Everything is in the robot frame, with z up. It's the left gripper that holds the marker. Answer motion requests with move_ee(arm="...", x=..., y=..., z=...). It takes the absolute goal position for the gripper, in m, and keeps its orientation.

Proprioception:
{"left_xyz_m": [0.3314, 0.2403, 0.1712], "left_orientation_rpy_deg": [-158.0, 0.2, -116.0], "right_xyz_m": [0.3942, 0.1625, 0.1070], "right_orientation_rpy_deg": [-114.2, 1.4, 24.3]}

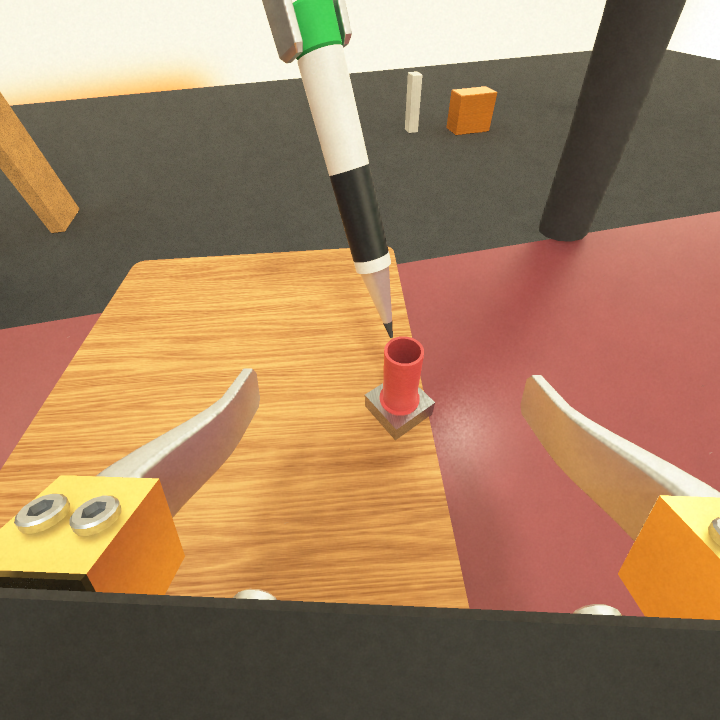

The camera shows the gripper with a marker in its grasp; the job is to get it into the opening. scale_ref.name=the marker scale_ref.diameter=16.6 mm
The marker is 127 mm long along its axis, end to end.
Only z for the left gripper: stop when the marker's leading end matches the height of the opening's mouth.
move_ee(arm="left", x=0.3314, y=0.2403, z=0.1651)
